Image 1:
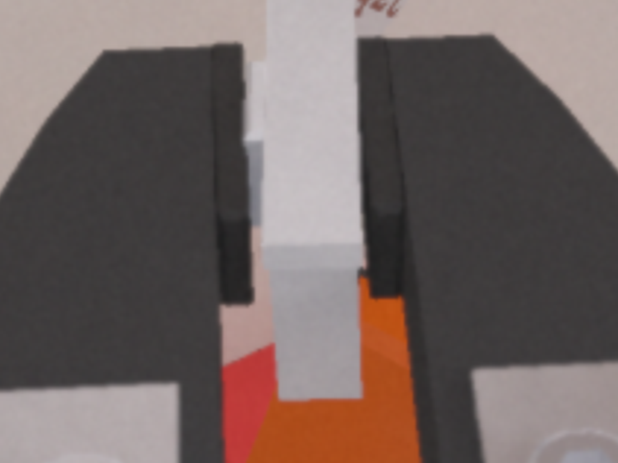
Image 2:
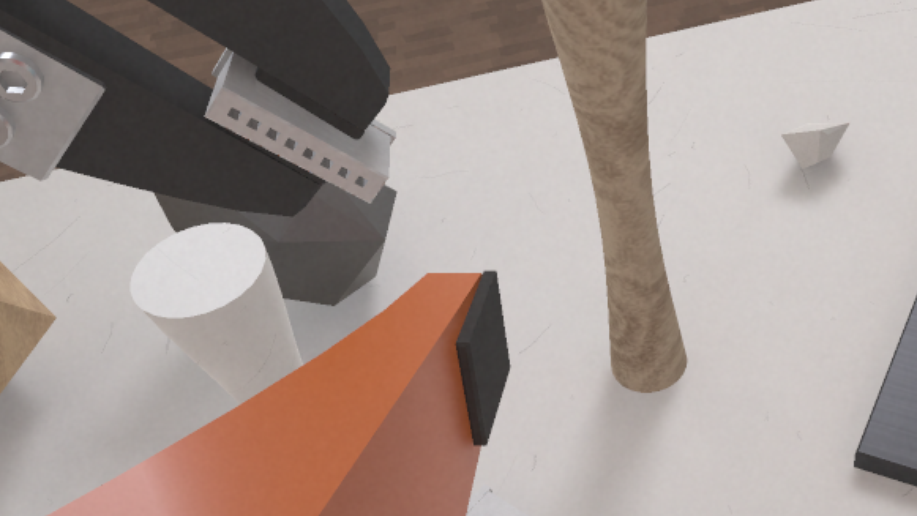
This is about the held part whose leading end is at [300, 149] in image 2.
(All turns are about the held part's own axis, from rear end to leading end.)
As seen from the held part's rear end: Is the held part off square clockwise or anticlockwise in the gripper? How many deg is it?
Clockwise, 3°
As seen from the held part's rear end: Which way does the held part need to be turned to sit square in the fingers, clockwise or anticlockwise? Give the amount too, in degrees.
Anticlockwise, 3°
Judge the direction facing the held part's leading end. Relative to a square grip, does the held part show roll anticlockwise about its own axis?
Yes
